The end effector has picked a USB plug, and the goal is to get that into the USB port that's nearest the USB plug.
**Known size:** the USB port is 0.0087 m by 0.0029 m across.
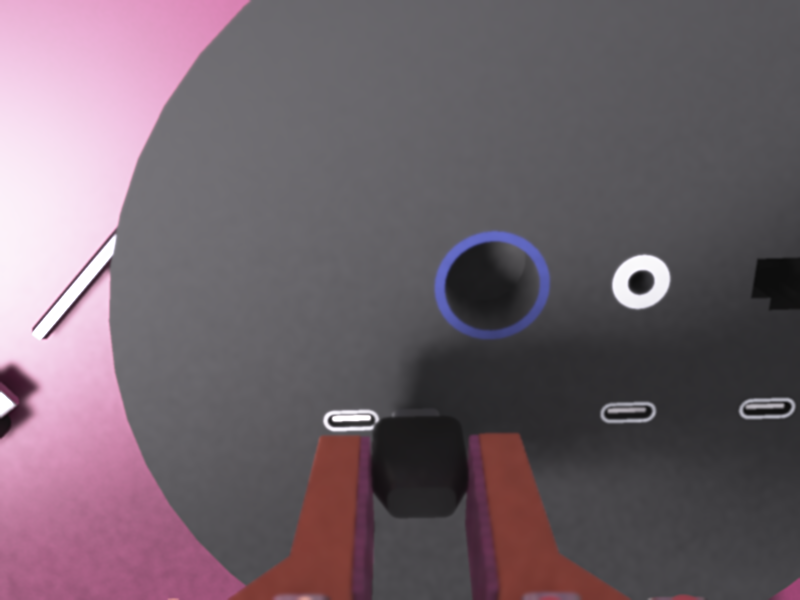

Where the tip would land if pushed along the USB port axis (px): x=415, y=413
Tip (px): x=415, y=414
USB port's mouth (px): x=351, y=420
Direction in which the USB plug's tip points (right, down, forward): [0.00, -0.37, 0.93]
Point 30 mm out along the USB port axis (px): x=341, y=530
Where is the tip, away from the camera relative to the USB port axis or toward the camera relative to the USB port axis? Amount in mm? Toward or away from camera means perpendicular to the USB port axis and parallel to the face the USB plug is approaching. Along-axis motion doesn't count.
Toward, 1.5 mm
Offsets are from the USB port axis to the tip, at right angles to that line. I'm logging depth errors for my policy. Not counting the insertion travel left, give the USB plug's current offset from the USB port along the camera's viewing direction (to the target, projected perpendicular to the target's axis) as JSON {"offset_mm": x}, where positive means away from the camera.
{"offset_mm": -1.5}
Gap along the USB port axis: 0.1 mm
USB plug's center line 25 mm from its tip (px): x=421, y=501
